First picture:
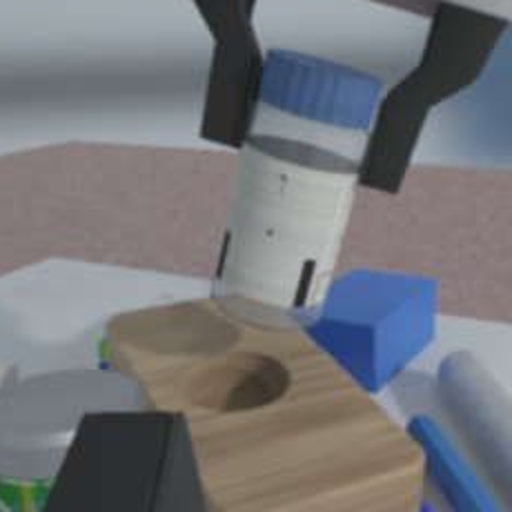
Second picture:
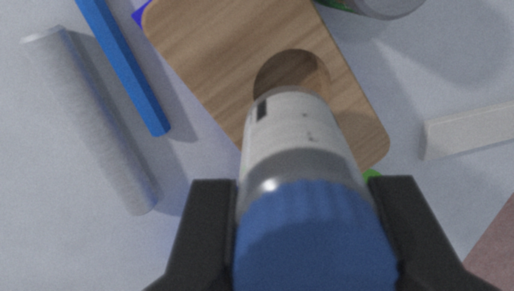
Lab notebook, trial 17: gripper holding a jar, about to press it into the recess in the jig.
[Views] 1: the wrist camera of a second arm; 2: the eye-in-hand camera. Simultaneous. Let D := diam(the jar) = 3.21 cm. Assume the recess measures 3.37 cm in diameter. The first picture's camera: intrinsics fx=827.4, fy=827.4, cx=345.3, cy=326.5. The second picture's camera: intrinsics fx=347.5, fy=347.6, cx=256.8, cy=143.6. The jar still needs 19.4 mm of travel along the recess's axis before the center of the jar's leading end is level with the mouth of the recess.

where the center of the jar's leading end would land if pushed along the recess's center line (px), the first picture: [263, 367]
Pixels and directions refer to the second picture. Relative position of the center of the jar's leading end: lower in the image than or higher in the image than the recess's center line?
lower
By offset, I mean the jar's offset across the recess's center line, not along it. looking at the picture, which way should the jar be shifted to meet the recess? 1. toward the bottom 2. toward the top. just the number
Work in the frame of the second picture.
2
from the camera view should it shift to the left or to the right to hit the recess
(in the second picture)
to the right
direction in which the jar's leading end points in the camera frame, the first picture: [-0.27, 0.89, 0.37]
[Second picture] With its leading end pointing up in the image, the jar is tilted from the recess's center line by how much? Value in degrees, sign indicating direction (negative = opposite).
6
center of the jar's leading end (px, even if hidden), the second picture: [288, 125]
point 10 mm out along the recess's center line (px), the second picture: [300, 96]
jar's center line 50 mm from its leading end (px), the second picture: [303, 213]
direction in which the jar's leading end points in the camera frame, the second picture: [0.01, -0.47, 0.88]
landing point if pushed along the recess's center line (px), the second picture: [275, 111]
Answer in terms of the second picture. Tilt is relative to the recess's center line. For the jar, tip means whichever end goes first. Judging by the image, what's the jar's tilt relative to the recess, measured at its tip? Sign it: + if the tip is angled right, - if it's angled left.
12°
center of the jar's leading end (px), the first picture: [263, 309]
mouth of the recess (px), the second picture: [293, 90]
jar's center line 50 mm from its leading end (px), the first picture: [306, 140]
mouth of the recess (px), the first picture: [233, 379]
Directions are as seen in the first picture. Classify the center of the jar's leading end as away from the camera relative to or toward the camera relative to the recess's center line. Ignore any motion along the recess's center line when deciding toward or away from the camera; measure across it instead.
away
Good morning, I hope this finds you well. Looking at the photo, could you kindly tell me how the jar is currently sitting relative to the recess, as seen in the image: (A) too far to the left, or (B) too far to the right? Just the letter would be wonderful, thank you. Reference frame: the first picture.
B
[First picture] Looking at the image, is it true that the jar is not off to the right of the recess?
No
